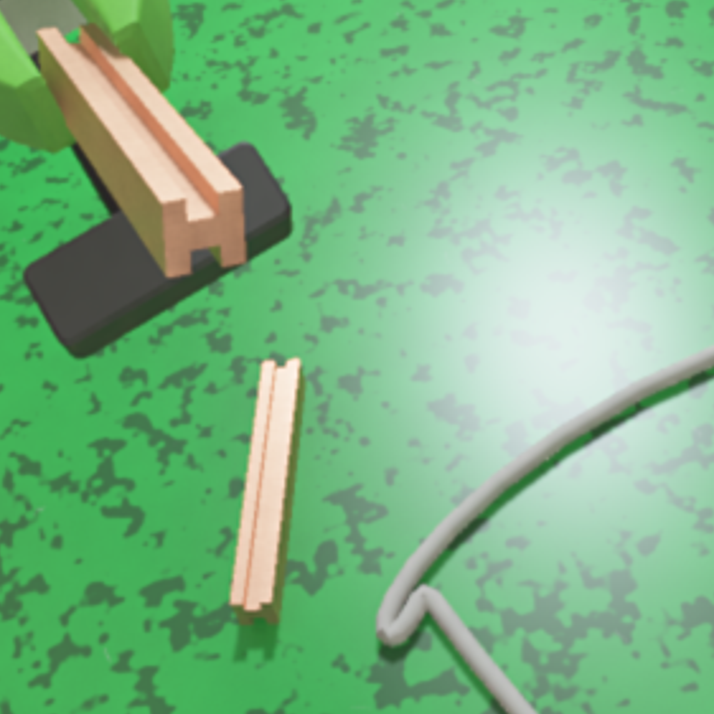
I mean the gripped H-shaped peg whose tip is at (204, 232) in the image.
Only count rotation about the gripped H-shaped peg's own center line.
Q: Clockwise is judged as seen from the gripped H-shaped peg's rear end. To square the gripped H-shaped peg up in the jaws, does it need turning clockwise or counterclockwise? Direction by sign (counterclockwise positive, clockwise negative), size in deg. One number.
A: -22
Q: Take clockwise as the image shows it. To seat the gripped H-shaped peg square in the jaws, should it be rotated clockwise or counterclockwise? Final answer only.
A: counterclockwise
